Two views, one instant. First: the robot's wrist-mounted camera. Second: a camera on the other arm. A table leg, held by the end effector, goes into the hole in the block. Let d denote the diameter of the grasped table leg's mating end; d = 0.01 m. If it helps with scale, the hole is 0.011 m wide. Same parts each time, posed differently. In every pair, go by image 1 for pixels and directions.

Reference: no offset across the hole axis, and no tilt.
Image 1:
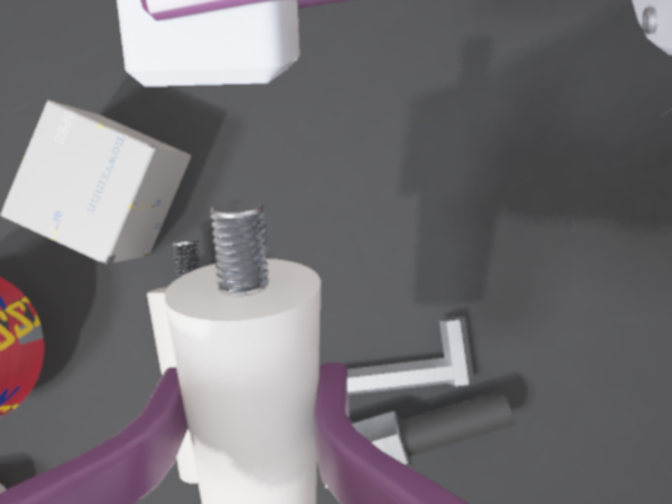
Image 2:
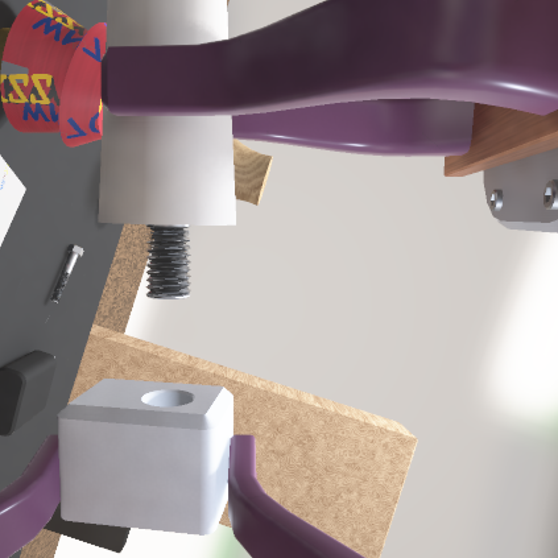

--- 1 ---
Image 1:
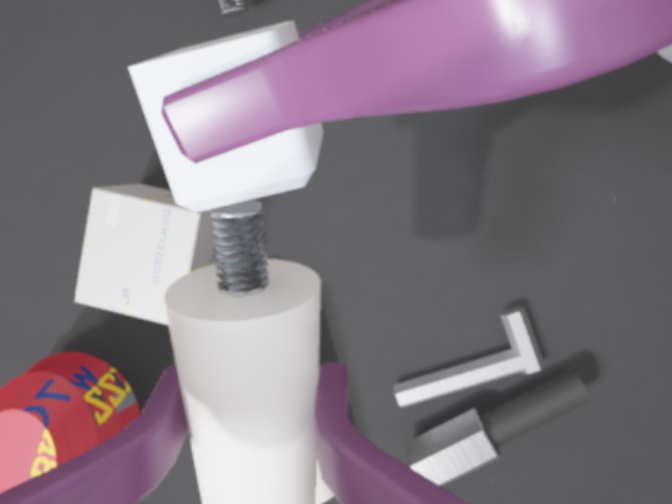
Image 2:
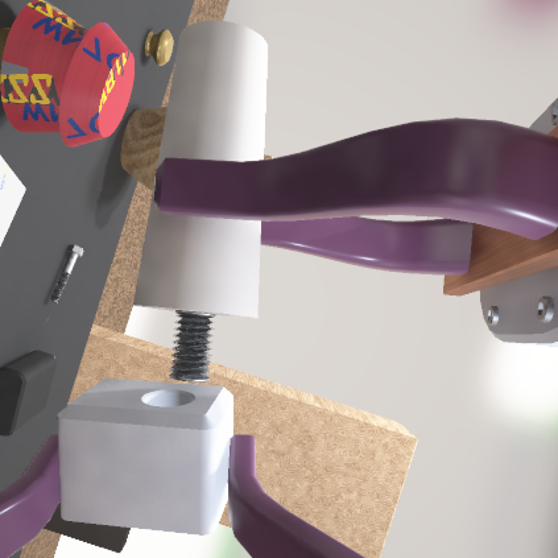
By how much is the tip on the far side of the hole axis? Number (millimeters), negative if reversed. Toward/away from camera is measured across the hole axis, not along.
-1.8
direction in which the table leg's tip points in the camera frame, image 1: [-0.03, -0.96, -0.27]

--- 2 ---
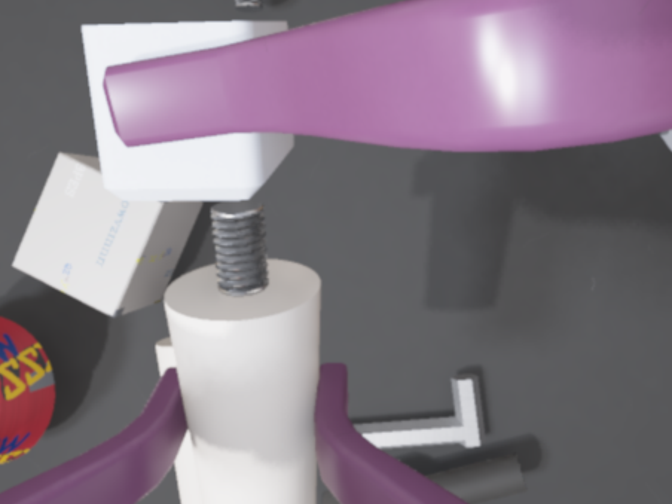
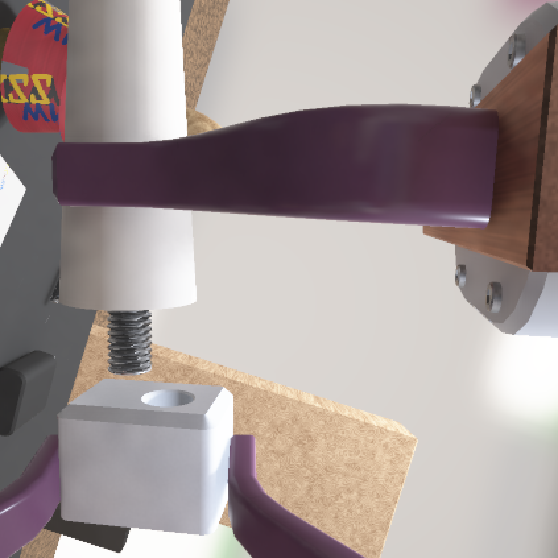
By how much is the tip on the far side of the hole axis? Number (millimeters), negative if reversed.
7.6
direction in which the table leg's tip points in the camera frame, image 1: [-0.03, -0.96, -0.27]

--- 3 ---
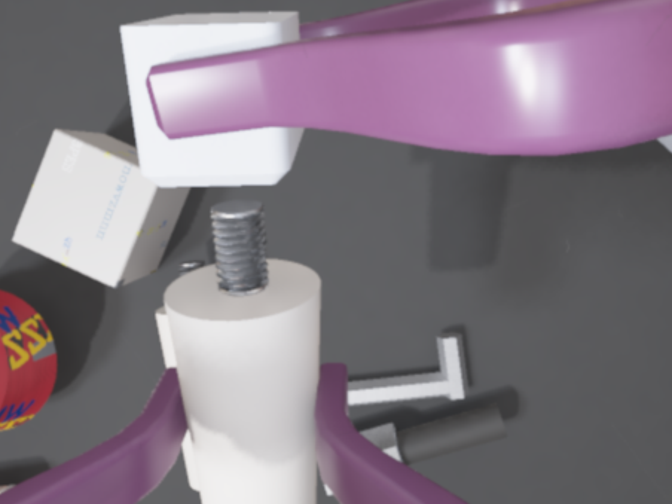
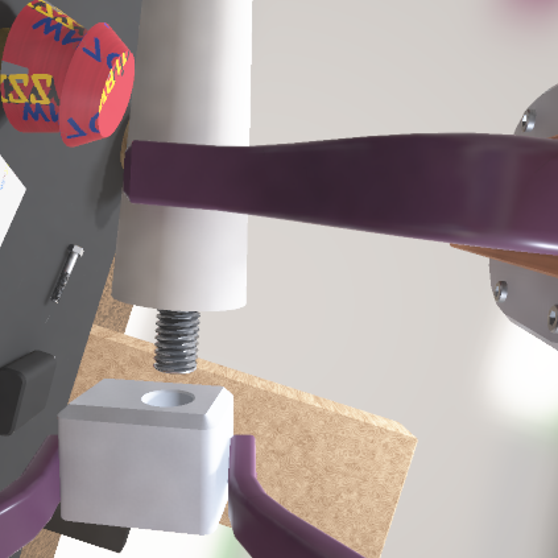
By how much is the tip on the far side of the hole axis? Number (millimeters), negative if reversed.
-1.4
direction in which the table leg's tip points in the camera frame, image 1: [-0.03, -0.96, -0.27]

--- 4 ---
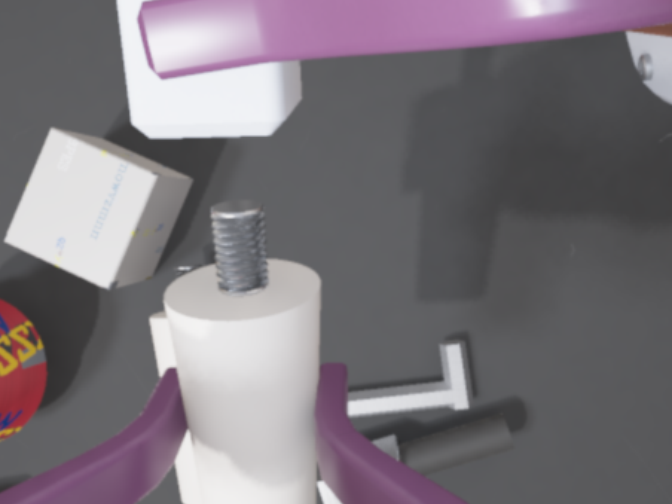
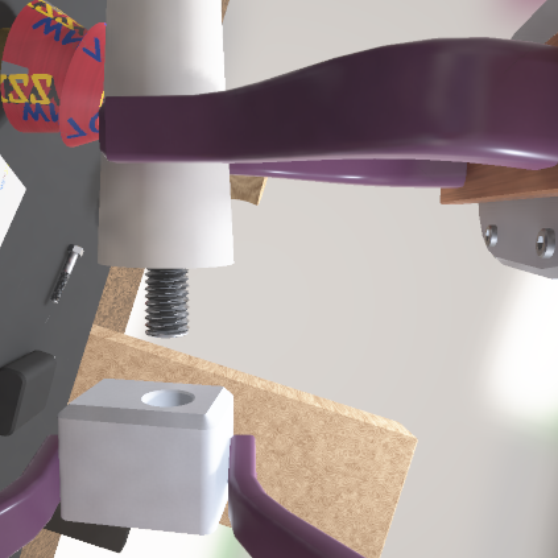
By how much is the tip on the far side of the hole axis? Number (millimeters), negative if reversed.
0.3
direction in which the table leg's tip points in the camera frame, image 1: [-0.03, -0.96, -0.27]

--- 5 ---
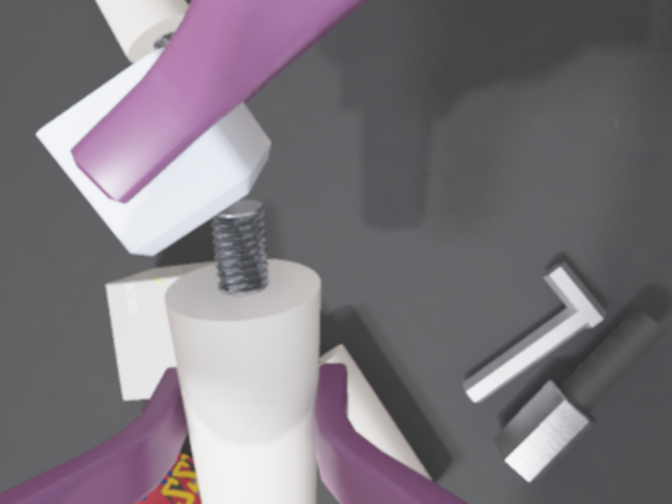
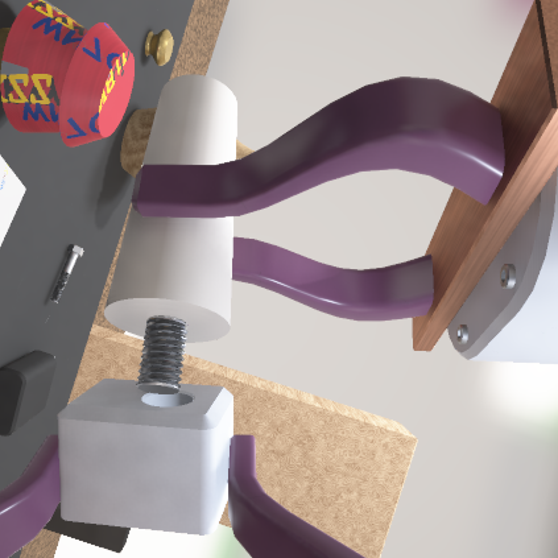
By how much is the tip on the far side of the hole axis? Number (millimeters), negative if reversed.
1.0
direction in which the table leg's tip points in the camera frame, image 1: [-0.03, -0.96, -0.27]
